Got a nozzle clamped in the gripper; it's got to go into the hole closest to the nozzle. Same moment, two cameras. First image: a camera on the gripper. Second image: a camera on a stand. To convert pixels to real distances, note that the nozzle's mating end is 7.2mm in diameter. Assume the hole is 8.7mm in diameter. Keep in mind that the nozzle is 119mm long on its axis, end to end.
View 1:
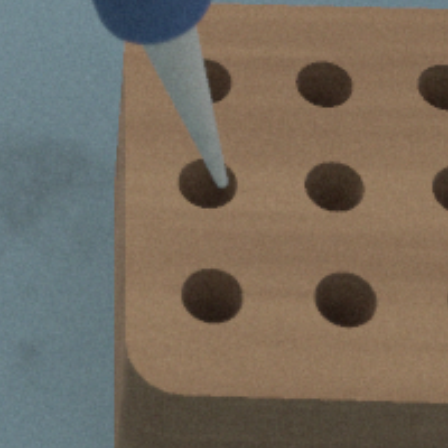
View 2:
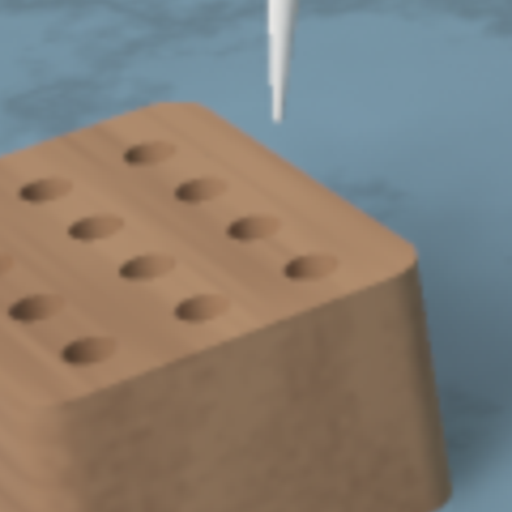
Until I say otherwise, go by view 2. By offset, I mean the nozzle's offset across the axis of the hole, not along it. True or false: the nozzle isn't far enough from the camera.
True
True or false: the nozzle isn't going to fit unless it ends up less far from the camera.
False
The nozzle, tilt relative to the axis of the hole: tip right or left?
Left
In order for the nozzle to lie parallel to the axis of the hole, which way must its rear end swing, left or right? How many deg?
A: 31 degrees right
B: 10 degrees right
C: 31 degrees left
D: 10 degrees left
D
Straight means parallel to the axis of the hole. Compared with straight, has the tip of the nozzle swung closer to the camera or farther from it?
farther
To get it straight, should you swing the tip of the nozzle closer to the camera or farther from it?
closer
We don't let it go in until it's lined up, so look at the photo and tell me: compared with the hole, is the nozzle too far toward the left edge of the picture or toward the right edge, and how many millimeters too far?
Toward the left edge, 1 mm
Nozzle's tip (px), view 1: (222, 182)
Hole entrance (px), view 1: (212, 295)
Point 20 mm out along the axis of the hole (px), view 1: (225, 220)
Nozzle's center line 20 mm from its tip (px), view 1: (192, 101)
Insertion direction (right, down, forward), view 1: [0.01, 0.61, 0.79]
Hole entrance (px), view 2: (311, 267)
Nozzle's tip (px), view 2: (278, 118)
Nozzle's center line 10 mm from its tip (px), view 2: (280, 64)
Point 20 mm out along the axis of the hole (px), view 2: (291, 150)
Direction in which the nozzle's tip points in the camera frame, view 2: [-0.15, 0.81, 0.57]
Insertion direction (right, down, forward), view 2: [0.07, 0.90, 0.43]
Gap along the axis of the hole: 26 mm
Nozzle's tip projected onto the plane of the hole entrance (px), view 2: (303, 273)
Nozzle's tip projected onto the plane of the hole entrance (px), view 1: (204, 284)
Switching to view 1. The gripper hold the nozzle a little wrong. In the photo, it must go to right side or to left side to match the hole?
Right side
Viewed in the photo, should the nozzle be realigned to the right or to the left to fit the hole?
Right
